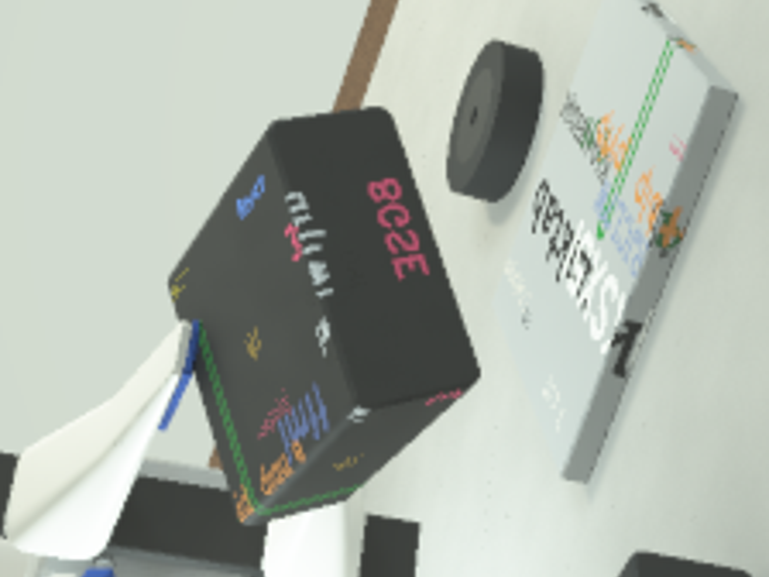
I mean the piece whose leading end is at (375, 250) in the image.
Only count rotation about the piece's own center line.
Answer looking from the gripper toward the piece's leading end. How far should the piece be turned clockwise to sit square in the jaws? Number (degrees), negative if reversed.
-26
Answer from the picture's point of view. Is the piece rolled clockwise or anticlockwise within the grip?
Anticlockwise
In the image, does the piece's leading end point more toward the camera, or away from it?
Toward
